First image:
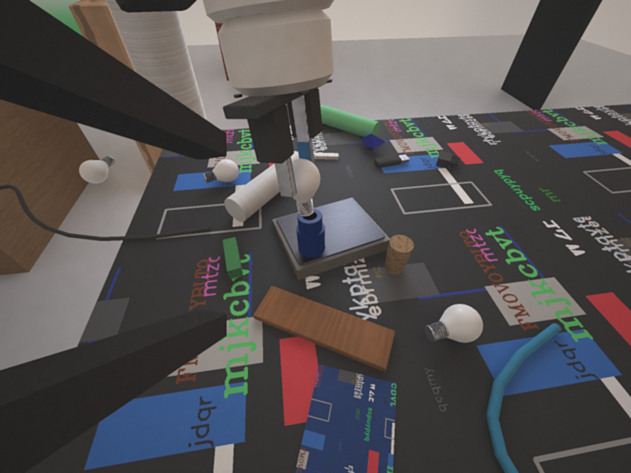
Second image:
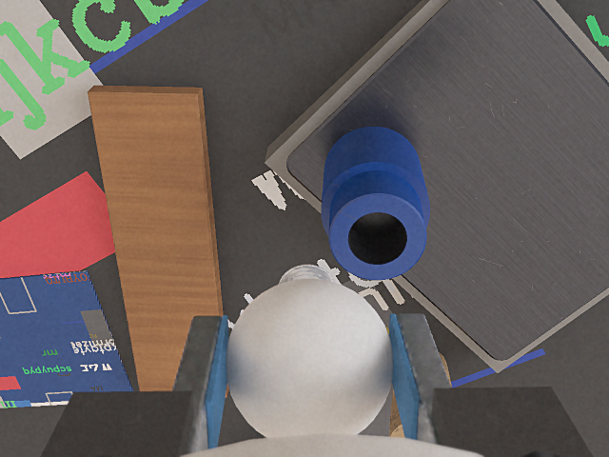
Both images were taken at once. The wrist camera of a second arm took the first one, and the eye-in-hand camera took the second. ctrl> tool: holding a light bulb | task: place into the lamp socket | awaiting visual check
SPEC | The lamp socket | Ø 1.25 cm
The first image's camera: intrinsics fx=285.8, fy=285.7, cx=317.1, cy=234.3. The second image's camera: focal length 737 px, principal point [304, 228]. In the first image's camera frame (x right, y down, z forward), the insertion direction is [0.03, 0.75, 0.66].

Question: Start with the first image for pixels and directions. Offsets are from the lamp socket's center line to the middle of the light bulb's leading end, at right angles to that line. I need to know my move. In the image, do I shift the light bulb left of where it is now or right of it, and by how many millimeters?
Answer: Right of it, 3 mm

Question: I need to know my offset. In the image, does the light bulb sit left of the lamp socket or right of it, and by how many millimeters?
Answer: Left of it, 3 mm

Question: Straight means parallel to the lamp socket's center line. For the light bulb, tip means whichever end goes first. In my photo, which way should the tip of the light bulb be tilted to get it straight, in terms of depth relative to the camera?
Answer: Away from the camera

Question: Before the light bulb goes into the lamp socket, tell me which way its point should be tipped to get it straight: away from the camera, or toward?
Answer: Away

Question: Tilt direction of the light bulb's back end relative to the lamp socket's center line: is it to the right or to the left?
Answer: left

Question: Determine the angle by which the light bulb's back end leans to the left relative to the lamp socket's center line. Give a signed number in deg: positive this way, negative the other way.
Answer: 4

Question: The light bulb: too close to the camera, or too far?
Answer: Too close

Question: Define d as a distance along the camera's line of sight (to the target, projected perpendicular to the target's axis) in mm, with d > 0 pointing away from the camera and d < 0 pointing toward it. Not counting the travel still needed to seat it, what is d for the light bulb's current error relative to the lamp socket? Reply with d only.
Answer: -15
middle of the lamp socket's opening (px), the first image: [309, 215]
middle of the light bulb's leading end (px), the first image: [306, 212]
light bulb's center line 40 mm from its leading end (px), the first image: [298, 162]
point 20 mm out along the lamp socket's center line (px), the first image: [308, 195]
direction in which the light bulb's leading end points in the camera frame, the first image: [0.11, 0.81, 0.58]
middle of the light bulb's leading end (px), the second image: [306, 290]
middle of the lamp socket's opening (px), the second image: [377, 239]
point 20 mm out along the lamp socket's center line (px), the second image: [381, 287]
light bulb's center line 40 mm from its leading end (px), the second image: [311, 405]
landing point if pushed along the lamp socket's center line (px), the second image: [309, 255]
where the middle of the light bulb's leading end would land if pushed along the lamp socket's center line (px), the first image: [307, 227]

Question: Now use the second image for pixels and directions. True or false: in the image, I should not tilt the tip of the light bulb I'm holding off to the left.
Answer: True

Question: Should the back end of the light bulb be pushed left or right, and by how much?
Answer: Left, 4°
